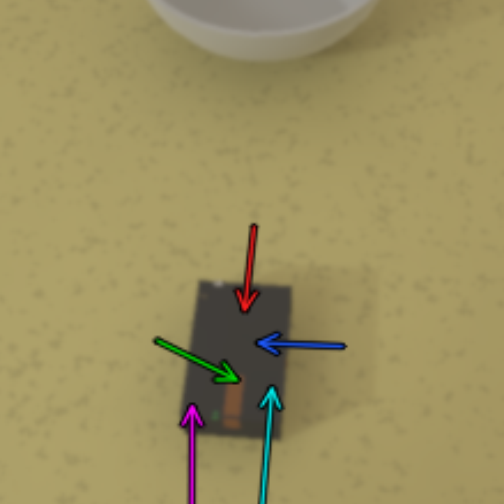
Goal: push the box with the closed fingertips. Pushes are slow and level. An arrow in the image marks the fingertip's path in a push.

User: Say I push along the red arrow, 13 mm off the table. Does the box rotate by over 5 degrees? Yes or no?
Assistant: No
